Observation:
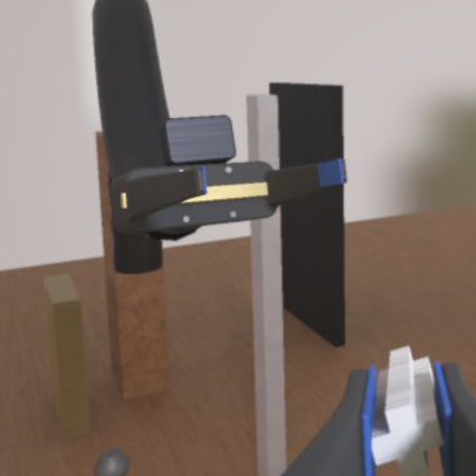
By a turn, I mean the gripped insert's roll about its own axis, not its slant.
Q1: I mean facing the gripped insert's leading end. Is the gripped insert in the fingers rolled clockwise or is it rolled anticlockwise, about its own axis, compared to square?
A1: clockwise
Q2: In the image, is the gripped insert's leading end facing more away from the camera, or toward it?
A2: away
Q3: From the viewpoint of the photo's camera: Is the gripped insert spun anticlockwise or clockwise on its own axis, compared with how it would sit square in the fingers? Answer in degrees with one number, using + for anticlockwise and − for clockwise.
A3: 12
